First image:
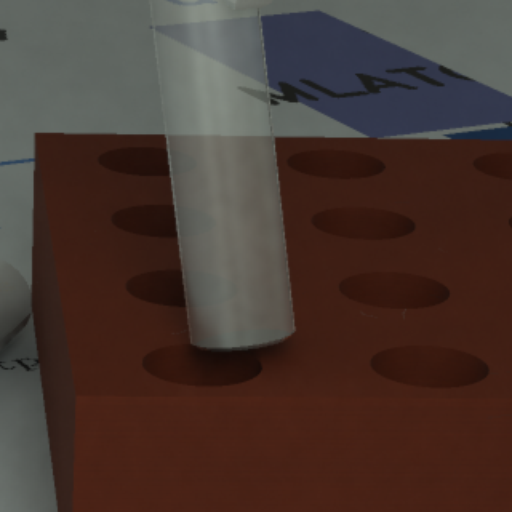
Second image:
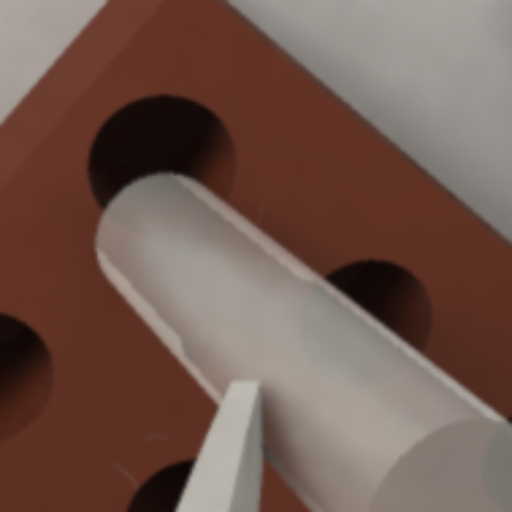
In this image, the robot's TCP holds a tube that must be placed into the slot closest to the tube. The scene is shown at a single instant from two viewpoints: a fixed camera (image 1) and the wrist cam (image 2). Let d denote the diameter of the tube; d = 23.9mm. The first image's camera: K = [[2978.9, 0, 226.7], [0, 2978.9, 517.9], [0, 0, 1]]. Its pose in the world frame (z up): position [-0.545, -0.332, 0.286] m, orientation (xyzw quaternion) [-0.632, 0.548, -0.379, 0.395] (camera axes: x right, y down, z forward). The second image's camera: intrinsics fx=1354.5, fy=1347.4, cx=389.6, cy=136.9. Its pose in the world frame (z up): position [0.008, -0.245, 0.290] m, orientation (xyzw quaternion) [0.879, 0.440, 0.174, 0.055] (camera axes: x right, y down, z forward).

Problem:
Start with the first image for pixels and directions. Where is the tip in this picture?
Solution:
(243, 339)
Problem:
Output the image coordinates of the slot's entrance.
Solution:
(202, 364)
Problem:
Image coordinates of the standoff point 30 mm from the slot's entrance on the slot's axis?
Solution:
(207, 237)
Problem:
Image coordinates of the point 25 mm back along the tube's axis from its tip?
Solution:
(230, 231)
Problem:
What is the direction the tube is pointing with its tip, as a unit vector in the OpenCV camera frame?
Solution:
[0.11, 0.96, 0.26]
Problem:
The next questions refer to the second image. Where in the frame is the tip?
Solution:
(159, 235)
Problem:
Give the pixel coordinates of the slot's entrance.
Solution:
(163, 166)
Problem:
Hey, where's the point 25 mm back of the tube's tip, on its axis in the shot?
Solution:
(206, 280)
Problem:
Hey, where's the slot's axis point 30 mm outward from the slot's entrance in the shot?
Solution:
(182, 216)
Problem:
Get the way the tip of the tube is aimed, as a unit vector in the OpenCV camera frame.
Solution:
[-0.46, -0.24, 0.86]
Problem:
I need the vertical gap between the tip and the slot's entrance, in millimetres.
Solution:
3.4
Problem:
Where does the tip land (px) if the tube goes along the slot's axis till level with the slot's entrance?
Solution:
(157, 229)
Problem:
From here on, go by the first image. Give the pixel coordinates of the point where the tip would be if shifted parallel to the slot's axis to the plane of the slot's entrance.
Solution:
(242, 353)
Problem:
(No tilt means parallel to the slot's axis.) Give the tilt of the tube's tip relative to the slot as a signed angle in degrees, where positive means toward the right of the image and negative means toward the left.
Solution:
+9.3°
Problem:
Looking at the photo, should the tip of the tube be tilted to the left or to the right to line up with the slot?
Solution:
To the left.
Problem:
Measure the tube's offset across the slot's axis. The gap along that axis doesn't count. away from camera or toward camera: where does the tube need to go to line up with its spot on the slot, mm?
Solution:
toward camera, 8.2 mm
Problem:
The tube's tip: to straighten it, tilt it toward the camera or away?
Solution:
Away, by 8.4°.
